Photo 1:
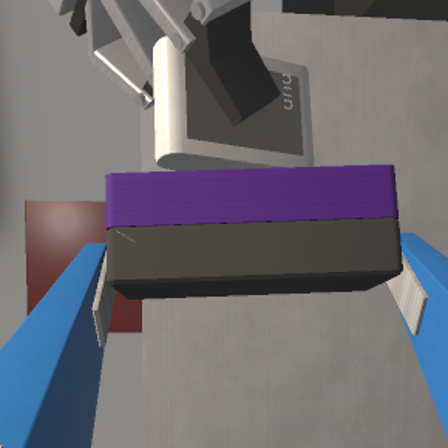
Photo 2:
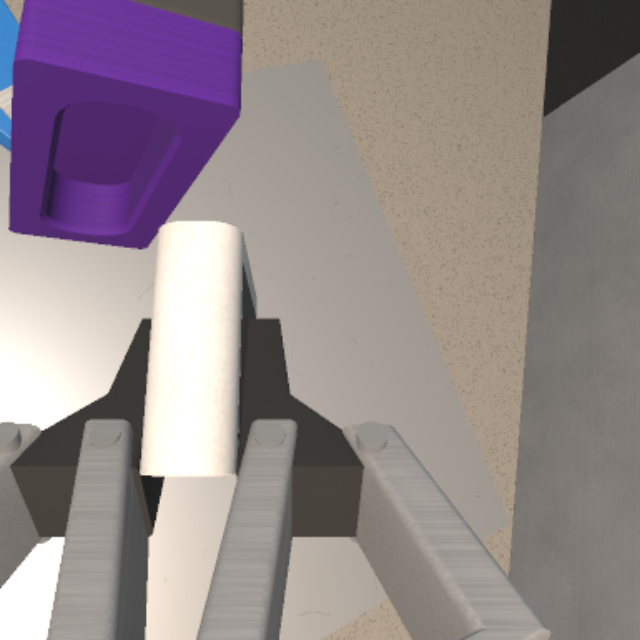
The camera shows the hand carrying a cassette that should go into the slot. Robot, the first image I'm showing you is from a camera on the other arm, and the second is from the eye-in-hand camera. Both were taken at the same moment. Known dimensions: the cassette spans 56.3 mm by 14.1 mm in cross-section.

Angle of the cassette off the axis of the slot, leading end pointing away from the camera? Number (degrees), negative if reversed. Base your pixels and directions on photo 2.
0
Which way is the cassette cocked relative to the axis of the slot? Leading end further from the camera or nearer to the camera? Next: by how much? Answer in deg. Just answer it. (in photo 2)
0°
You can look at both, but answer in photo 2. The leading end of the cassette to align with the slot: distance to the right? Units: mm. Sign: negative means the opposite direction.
-23.7
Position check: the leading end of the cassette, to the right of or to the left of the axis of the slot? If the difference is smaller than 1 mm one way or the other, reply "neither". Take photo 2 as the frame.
Right
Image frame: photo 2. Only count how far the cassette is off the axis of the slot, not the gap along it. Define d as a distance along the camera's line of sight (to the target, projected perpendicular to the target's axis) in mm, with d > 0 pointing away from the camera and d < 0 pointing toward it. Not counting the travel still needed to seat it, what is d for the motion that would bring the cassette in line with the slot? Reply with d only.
-4.4
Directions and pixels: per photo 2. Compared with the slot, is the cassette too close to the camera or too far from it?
Too far
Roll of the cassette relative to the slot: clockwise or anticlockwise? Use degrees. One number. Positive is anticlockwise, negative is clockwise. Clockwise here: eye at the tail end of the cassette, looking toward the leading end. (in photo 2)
24
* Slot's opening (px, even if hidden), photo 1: [246, 189]
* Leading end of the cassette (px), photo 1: [239, 170]
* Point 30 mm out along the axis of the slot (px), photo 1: [242, 90]
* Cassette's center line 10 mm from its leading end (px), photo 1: [237, 141]
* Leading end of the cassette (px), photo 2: [216, 269]
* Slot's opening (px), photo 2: [101, 184]
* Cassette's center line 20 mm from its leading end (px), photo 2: [212, 369]
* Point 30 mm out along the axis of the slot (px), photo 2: [84, 336]
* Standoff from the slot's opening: 14.7 mm
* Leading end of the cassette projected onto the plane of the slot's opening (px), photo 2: [219, 203]
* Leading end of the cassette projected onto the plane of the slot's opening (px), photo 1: [241, 213]
